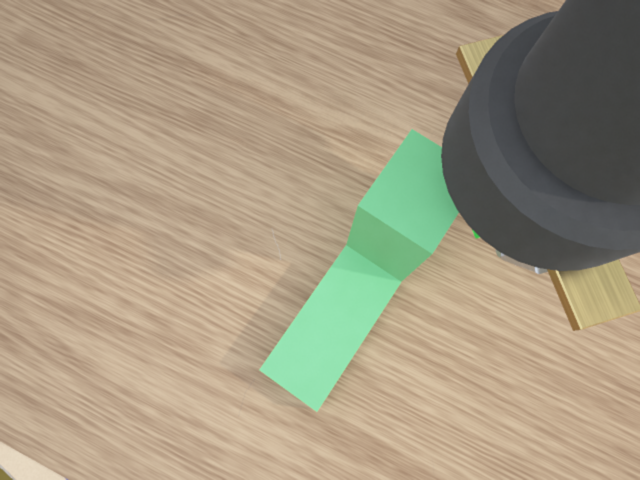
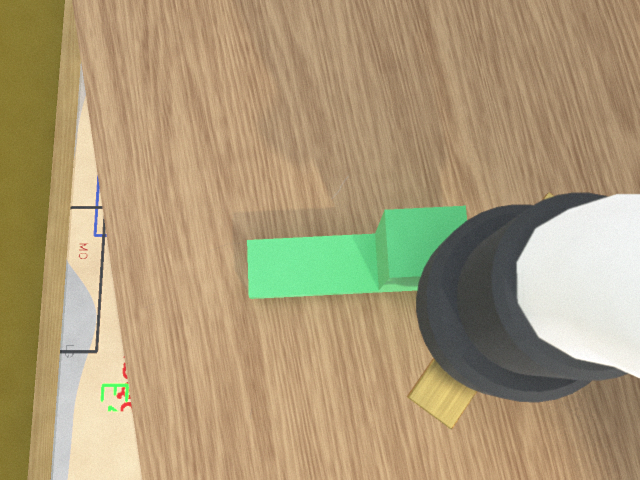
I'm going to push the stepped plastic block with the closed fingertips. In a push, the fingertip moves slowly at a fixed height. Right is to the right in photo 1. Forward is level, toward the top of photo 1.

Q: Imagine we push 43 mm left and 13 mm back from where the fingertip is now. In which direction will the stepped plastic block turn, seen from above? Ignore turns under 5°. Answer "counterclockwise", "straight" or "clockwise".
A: counterclockwise
